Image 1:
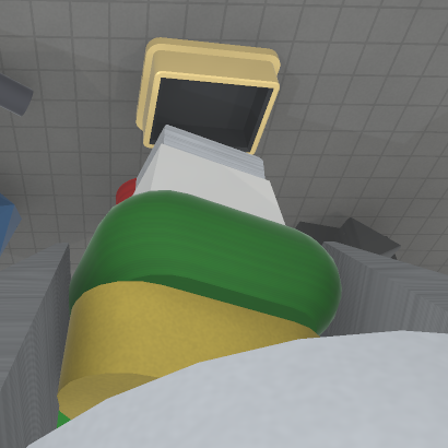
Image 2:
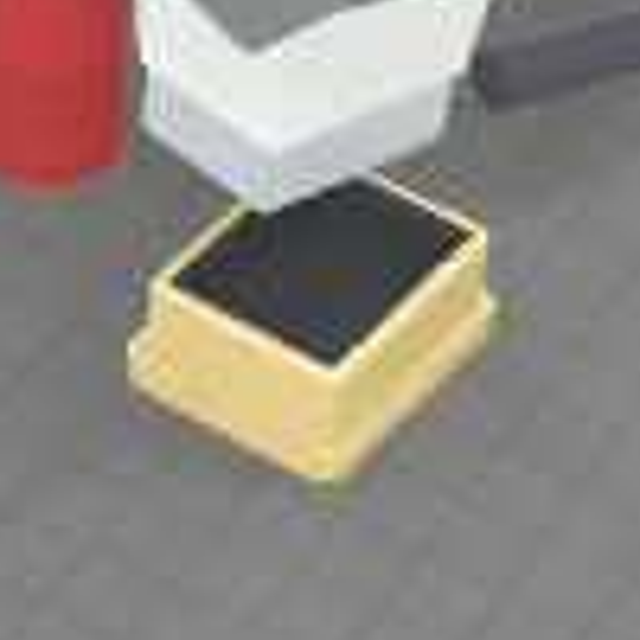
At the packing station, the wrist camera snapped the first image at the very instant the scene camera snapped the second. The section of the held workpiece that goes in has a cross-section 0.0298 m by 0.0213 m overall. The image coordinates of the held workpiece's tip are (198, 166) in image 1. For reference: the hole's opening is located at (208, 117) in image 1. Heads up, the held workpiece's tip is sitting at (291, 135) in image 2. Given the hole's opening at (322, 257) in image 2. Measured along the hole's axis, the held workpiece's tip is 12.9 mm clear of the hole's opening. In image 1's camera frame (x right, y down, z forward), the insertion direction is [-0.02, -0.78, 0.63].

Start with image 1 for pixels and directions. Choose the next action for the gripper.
Swing the held workpiece's tail end 5 degrees right, pivoting on its tip. Turn it 14 degrees counterclockwise, as seen from its tail end. Shift the held workpiece 5.1 mm right and 6.3 mm closer to the camera. Then push it straight in.
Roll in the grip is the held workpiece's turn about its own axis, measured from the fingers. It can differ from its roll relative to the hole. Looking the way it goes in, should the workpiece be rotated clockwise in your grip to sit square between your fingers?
No
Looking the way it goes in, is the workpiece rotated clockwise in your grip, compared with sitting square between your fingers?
Yes
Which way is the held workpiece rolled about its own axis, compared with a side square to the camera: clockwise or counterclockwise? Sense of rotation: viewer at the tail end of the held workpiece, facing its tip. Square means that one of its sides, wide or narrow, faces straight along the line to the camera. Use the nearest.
Clockwise
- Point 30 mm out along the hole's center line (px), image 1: (220, 190)
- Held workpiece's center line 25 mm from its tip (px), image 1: (197, 232)
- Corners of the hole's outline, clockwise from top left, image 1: (163, 80), (269, 90), (247, 149), (152, 141)
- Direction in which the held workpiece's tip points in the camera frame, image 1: [0.07, -0.79, 0.61]
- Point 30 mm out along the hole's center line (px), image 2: (347, 59)
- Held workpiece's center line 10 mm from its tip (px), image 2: (302, 65)
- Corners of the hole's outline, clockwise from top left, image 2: (177, 281), (314, 158), (464, 233), (330, 361)
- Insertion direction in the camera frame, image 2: [-0.05, 0.85, 0.53]
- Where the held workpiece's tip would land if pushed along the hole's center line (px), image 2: (281, 218)
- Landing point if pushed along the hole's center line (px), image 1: (194, 137)
